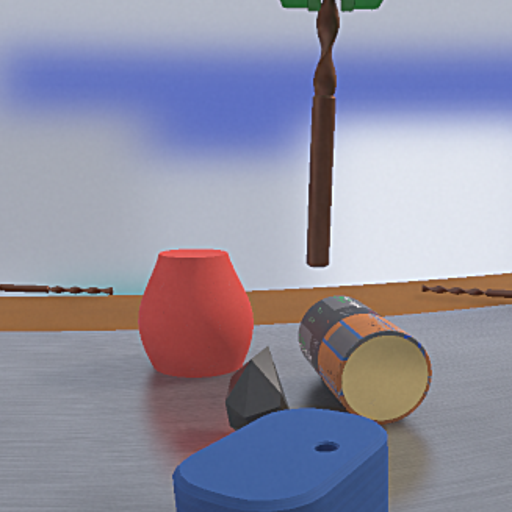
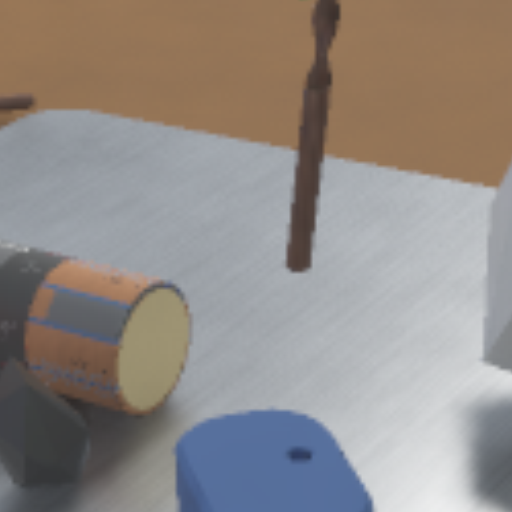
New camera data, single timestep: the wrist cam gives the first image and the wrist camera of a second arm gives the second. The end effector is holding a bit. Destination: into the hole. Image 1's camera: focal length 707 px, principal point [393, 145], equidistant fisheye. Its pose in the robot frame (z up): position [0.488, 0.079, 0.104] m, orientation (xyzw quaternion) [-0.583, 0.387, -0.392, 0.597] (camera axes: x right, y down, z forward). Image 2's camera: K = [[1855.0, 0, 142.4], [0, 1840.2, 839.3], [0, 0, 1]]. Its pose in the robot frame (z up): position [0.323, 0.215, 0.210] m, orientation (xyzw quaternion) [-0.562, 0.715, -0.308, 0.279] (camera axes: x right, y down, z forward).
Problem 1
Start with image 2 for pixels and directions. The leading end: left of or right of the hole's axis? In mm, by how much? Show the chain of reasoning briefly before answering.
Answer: Leading end at [297, 267], hole at [299, 454]
Gap along the axis ≈ 33.5 mm
Pushed straight in, it lands at [297, 455]
Its miss has a component of 2.5 px left
Scale that way ≈ 5.92 px/mm
Offset = 2.5 / 5.92 = 0.4 mm
Answer: left, 0.4 mm
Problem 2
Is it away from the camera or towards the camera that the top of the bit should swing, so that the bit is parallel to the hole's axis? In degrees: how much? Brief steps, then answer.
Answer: Leading end at [297, 267]
30 mm back along its center line: [318, 77]
If it were straight, that would be at [297, 74]
The difference has a component of 2.7 px towards the camera
At about 2.33 px/mm, that's 2.7 / 2.33 = 1.2 mm
Its top leans asin(1.2 / 30) = 2° that way, so its leading end points away from the camera
Answer: away, 2°
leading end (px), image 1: [317, 265]
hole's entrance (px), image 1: [325, 446]
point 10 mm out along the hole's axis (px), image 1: [324, 395]
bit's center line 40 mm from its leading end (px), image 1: [327, 29]
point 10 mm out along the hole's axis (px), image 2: [300, 400]
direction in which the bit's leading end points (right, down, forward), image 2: [-0.05, 0.72, 0.69]
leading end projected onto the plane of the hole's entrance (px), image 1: [322, 446]
